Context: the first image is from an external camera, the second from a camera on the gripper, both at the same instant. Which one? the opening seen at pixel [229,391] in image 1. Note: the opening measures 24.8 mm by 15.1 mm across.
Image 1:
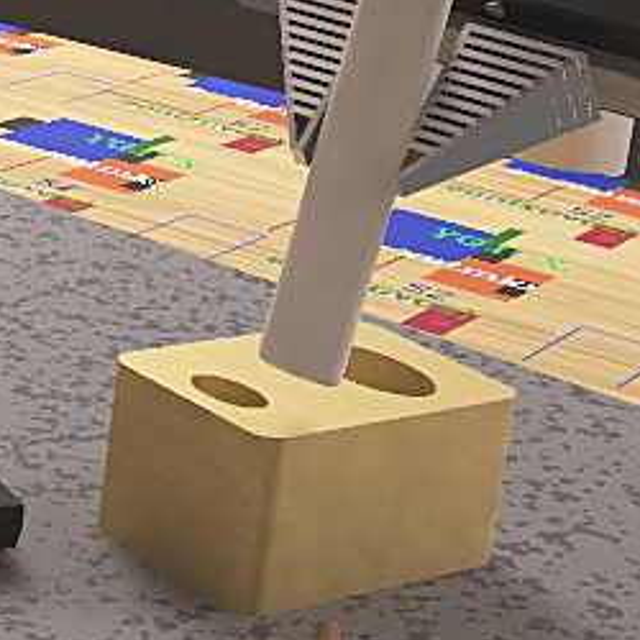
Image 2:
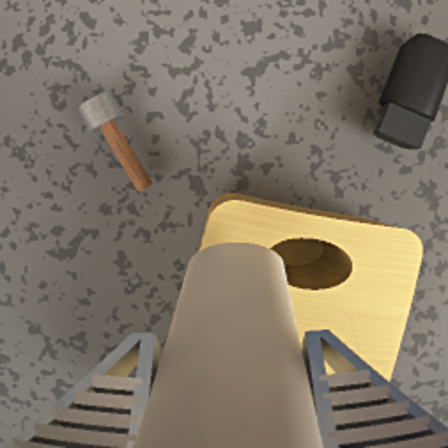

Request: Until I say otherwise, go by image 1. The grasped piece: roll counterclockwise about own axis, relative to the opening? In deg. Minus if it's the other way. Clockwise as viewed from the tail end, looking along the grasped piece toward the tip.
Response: +15
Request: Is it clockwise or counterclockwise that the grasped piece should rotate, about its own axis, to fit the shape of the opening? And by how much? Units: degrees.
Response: 15 deg clockwise
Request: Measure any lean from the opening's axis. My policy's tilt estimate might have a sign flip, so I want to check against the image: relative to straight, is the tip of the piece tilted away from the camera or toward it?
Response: The tip is tilted toward the camera.
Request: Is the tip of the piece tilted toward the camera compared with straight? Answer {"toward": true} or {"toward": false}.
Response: {"toward": true}
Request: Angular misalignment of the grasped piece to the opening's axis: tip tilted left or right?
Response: left
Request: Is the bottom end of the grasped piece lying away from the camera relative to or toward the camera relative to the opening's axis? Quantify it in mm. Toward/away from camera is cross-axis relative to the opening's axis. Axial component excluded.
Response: 12.9 mm toward
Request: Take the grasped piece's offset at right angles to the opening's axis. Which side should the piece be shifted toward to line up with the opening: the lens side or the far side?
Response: the far side
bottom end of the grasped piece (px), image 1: (297, 372)
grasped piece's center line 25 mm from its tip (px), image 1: (325, 275)
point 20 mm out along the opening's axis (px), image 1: (239, 316)
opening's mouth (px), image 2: (309, 264)
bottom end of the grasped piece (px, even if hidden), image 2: (236, 265)
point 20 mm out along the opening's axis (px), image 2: (323, 277)
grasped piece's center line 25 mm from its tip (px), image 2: (234, 304)
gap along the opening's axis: 12.2 mm
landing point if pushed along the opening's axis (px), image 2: (234, 258)
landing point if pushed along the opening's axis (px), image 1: (290, 418)
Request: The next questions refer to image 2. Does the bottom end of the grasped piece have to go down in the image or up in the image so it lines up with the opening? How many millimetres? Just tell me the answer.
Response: 2.6 mm down
